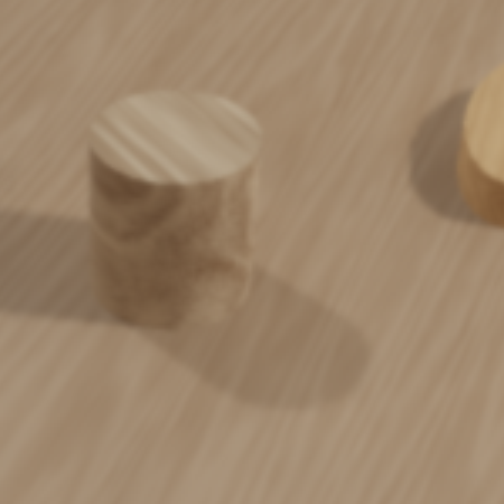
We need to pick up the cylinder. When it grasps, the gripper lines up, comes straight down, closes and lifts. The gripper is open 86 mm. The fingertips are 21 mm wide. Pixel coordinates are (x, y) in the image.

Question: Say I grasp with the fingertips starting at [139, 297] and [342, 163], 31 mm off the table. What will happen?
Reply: It slips out as the fingers close.
